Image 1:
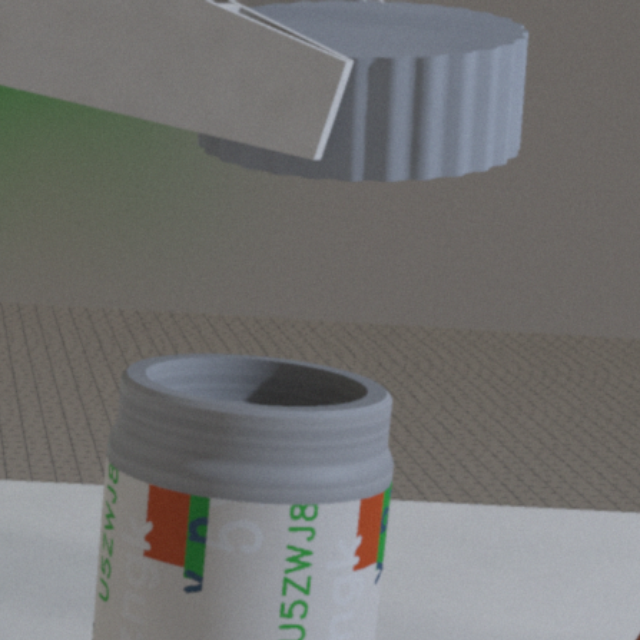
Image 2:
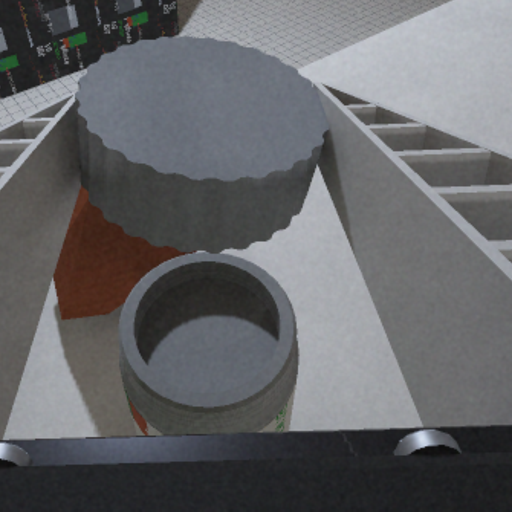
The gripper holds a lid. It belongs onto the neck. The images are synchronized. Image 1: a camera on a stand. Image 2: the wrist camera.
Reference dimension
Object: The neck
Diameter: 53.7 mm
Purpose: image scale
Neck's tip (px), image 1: (256,380)
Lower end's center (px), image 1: (356,142)
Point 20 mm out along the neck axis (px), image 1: (265,281)
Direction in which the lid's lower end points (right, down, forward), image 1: [0.01, 0.94, 0.35]
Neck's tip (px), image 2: (206,319)
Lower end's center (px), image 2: (194,164)
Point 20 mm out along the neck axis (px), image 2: (204,279)
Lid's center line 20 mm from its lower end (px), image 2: (203,101)
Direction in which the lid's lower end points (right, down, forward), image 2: [-0.10, 0.78, 0.62]
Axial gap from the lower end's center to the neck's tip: 48.7 mm
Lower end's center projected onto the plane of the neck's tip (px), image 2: (201,277)
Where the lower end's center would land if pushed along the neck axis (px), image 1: (331,393)
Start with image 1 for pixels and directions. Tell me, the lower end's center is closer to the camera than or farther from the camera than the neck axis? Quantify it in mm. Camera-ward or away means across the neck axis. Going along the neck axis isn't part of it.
Closer, 5.1 mm
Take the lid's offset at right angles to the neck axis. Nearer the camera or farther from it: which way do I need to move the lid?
Farther from it.
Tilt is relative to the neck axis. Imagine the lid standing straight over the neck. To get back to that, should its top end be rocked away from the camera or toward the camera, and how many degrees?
Away from the camera, 8.1 degrees.
